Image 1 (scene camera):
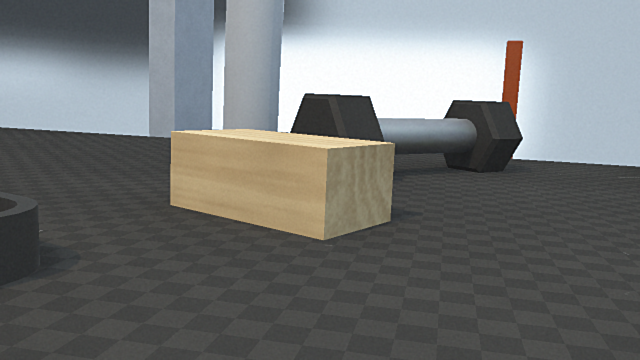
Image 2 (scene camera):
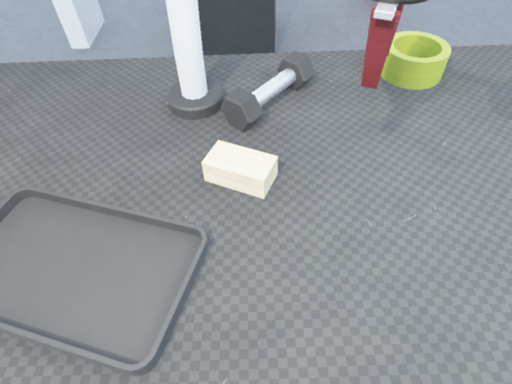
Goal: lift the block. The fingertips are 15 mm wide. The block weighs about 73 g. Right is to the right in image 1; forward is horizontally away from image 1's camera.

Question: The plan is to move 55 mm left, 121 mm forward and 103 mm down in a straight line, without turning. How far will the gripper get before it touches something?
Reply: All the way
